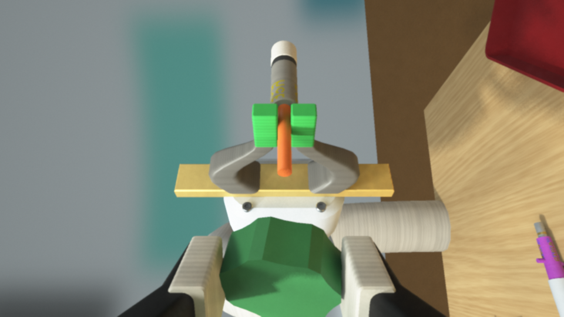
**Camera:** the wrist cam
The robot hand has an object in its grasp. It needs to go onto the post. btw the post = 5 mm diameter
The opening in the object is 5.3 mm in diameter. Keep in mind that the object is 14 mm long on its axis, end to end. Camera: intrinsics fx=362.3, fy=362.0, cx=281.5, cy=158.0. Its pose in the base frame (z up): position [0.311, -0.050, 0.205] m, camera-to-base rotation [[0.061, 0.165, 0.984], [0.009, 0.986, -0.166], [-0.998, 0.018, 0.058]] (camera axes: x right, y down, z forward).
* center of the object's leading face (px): [284, 251]
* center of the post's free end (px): [284, 172]
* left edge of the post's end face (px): [277, 172]
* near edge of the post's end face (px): [284, 168]
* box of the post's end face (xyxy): [277, 168, 291, 176]
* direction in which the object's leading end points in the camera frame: [0.14, -0.67, 0.73]
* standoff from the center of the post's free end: 28.0 mm
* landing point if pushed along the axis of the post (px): [284, 175]
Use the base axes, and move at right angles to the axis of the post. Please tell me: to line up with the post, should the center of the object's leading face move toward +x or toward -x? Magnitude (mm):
1.7 mm -x
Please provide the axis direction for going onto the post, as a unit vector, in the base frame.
[0.46, -0.89, 0.02]
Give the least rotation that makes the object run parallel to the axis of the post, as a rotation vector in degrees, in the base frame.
[-7, -4, -11]
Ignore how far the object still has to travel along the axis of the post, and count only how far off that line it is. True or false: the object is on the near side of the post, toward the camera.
False
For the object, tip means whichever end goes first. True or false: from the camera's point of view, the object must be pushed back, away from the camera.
False
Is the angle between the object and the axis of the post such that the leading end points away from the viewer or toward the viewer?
away
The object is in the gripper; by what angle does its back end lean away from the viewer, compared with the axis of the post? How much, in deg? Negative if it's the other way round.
-11
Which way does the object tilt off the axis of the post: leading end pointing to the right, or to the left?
right
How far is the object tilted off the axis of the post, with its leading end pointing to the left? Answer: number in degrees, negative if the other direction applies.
-8
